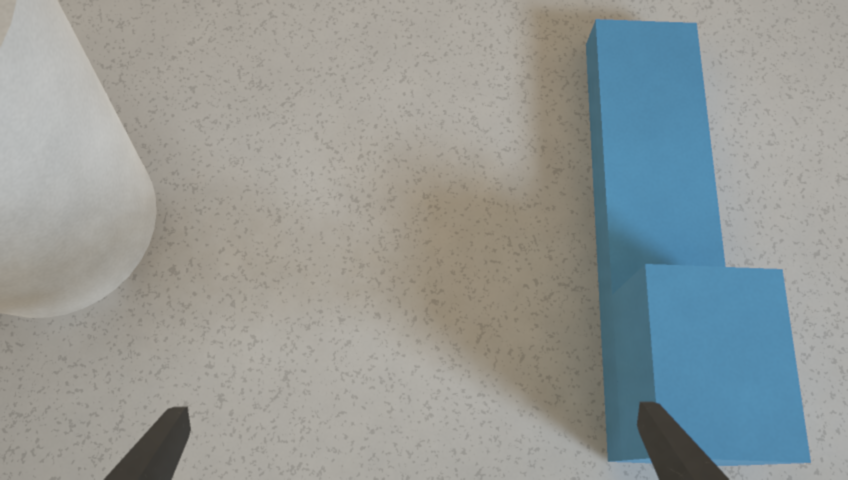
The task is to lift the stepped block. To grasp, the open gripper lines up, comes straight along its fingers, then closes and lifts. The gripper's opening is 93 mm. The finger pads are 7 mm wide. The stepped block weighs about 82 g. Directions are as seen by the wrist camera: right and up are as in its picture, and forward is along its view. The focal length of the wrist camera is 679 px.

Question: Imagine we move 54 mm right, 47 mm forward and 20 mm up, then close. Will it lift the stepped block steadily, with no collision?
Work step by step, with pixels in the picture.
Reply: Open fingertips: [443, 299] and [778, 296]
Their height above the table: 8 mm
Way in: clear.
The fingers overlap it by 46 mm from their tips.
Width at the pads: 33 mm
Once gripped, the pads press on it head-on.
Weight: about 82 g
Center of mass: [671, 276]
The pads can hold that.
Answer: Yes

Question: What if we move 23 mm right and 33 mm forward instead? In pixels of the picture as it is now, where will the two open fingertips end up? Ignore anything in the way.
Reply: [325, 384] and [688, 380]

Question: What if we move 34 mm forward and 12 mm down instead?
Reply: [235, 428] and [596, 424]

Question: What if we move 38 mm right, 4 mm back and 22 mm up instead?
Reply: [374, 314] and [833, 310]
